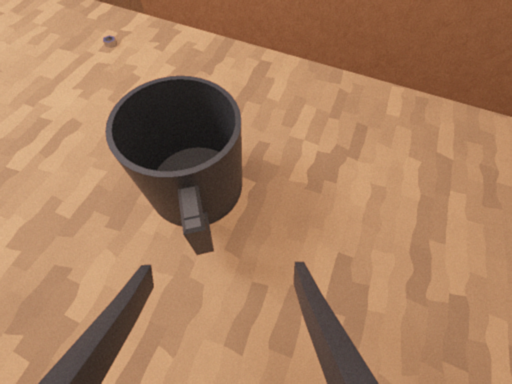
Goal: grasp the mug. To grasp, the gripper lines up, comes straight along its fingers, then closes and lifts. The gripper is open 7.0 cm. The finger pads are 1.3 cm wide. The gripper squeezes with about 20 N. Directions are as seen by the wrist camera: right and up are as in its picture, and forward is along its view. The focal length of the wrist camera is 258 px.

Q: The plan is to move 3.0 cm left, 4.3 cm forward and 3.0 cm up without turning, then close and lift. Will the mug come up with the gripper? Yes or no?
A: Yes
